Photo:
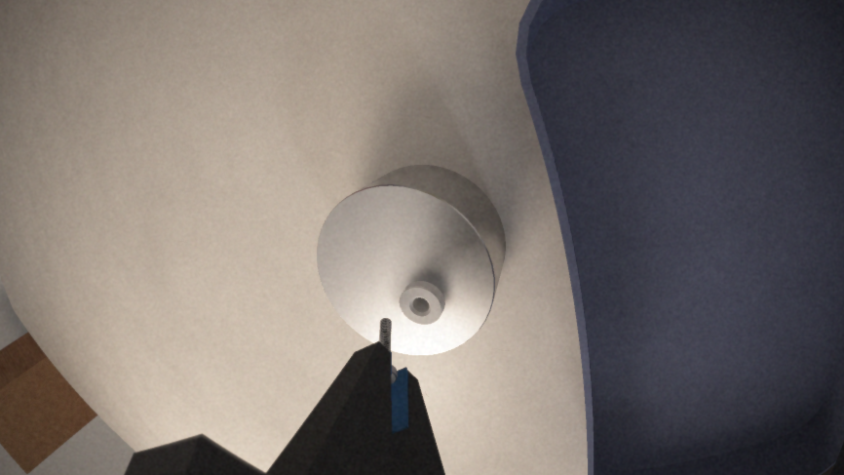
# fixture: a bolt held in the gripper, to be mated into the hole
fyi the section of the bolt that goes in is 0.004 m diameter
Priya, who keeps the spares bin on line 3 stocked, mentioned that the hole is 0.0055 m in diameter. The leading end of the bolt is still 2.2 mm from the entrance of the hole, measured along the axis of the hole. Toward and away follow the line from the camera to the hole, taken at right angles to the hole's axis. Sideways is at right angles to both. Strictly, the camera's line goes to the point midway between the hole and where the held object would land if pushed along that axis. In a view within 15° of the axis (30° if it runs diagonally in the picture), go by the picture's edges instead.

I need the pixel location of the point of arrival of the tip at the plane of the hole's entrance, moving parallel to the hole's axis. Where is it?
(388, 318)
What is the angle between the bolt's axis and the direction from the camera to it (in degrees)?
43°
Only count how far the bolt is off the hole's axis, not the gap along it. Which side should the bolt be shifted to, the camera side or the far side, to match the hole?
The camera side, 11.3 mm.
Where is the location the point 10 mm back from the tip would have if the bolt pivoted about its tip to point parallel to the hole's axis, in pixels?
(373, 339)
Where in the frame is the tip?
(385, 321)
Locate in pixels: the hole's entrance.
(420, 306)
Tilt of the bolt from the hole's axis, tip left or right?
left
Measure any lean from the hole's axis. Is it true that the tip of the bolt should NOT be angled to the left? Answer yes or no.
yes
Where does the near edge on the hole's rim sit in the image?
(424, 300)
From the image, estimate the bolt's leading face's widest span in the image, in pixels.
12 px
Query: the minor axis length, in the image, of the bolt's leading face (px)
8 px
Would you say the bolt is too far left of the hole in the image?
Yes
